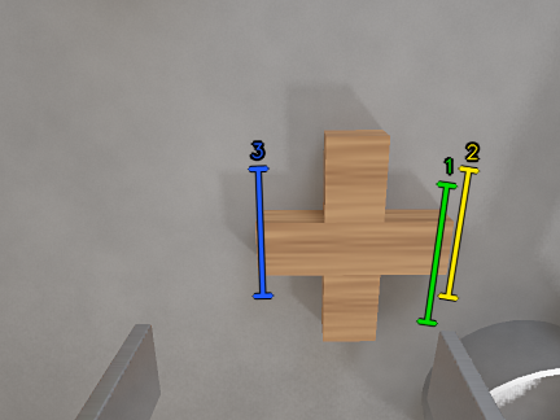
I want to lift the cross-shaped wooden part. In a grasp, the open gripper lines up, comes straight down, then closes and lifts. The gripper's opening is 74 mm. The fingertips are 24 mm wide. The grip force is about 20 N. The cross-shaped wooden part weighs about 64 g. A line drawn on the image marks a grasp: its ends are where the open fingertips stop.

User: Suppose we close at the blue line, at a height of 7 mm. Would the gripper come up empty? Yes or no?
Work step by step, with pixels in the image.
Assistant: Open fingertips: (262, 295) and (258, 168)
Way in: clear.
The fingers overlap it by 12 mm from their tips.
Width at the pads: 29 mm
Once gripped, the pads press on it head-on.
Weight: about 64 g
Center of mass: (351, 241), 45 mm horizontally from the middle of where it's gripped
The pads can hold that.
Answer: No
